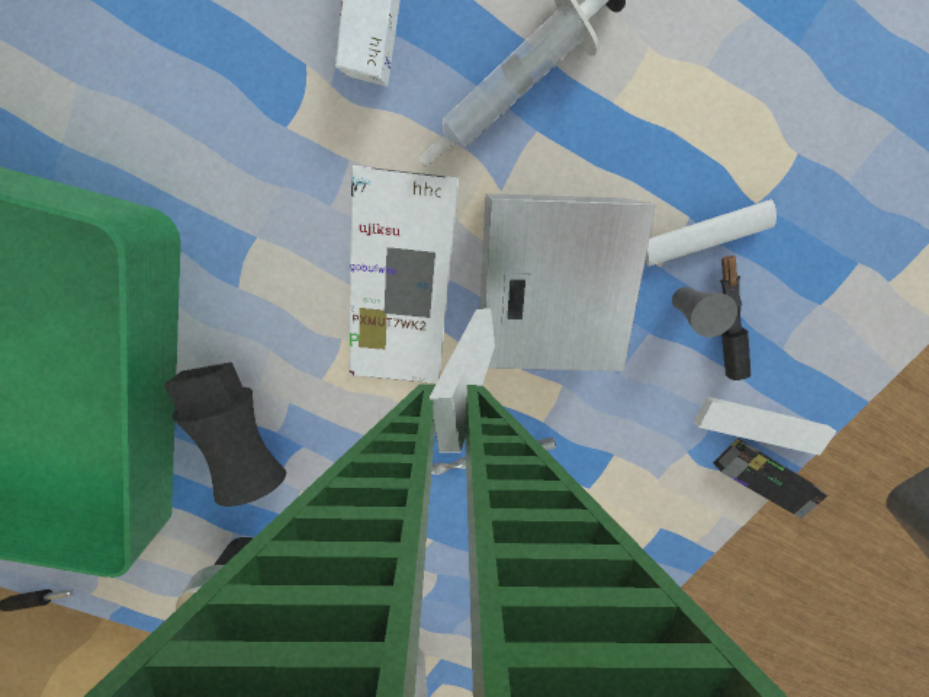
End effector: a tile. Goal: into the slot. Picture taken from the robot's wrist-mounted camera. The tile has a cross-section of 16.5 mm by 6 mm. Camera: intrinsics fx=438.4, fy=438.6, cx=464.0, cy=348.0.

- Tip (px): [485, 327]
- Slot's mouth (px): [516, 299]
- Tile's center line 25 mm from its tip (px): [476, 350]
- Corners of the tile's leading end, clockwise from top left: [476, 309], [490, 308], [494, 345], [480, 346]
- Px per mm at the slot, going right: 2.5
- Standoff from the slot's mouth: 2 mm
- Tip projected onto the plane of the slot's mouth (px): [485, 326]

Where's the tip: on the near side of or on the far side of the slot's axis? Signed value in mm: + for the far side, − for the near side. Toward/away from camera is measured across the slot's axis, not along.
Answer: 7

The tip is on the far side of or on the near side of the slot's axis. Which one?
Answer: Far side

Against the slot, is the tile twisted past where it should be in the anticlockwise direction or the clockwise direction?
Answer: anticlockwise

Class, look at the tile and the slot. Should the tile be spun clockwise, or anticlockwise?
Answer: clockwise

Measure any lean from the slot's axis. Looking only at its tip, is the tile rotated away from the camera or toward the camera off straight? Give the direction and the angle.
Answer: Away from the camera, 4°

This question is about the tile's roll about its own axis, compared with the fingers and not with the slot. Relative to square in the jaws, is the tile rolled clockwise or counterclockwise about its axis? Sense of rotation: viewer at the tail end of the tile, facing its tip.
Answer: Counterclockwise

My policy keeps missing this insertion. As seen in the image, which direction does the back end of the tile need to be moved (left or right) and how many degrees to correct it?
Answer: Right, 11 degrees

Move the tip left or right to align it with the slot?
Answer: Right

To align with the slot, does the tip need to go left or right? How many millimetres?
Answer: 15 mm right
